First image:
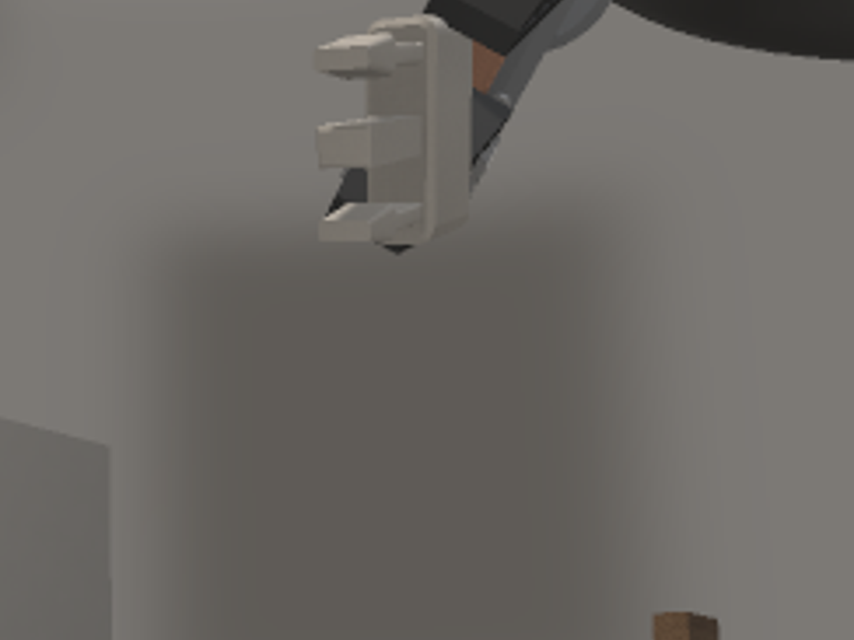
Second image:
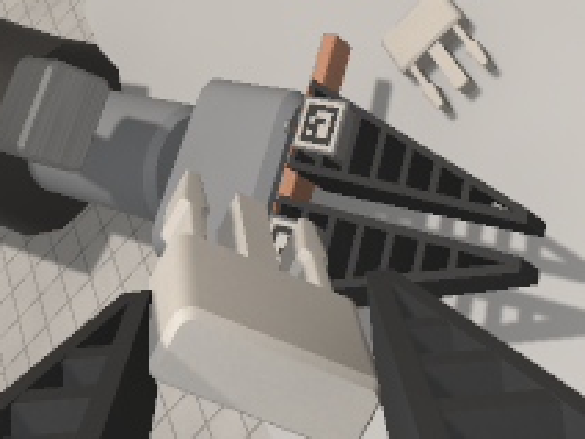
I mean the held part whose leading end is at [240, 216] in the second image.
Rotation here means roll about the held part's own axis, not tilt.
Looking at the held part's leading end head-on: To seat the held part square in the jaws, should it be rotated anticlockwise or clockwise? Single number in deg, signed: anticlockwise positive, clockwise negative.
-32

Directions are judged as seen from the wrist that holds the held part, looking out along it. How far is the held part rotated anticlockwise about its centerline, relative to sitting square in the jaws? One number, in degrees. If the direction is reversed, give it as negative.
-32

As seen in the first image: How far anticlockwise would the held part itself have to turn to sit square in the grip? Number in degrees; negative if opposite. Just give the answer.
-32

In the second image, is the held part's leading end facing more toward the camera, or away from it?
Away

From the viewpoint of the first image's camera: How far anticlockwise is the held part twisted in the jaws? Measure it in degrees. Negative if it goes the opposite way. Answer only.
+32
